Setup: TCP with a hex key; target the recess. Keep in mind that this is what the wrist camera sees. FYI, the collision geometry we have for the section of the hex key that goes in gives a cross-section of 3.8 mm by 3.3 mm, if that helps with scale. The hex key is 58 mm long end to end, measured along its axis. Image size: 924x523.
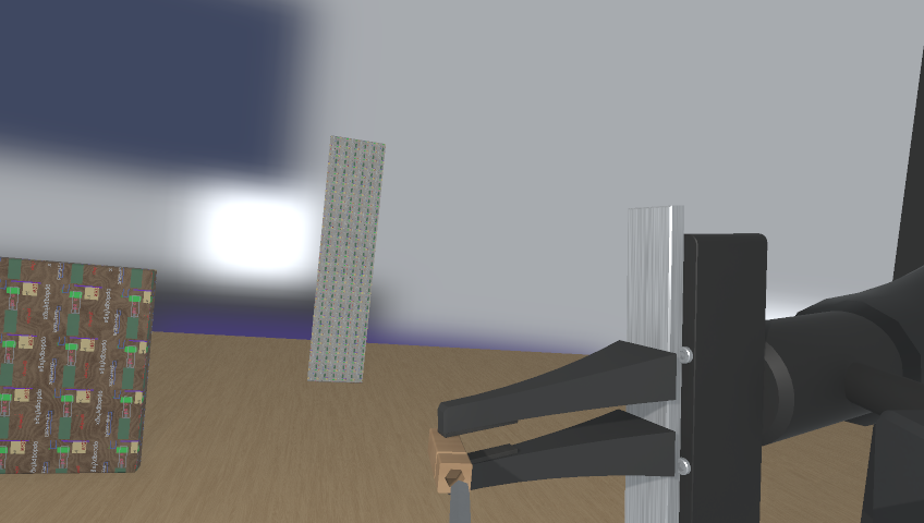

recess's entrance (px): [455, 478]
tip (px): [460, 489]
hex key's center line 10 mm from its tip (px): [460, 513]
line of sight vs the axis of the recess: 25°
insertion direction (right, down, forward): [-0.15, -0.03, 0.99]
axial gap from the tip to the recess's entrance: 12.2 mm
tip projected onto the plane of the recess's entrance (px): [451, 464]
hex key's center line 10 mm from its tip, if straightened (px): [468, 514]
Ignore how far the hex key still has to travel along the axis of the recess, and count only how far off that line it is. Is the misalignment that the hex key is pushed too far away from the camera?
No
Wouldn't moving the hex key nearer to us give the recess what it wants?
No
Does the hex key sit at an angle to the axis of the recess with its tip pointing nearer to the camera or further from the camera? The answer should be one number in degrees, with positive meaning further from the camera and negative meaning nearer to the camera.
4
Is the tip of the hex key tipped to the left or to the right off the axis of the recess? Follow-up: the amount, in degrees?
right, 8°
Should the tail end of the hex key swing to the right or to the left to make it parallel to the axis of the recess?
right
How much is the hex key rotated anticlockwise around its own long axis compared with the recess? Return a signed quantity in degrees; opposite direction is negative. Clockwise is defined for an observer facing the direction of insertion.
-14
